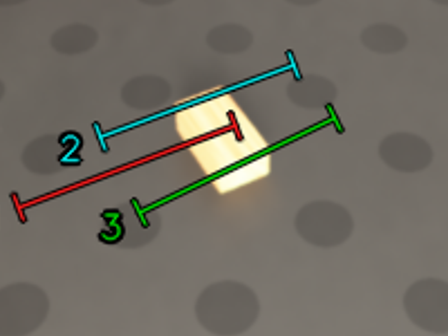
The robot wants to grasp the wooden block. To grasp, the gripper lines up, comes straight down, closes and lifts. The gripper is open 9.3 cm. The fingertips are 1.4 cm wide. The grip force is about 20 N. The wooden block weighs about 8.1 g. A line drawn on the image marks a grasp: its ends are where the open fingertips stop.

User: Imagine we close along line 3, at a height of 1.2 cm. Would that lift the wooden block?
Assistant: Yes.
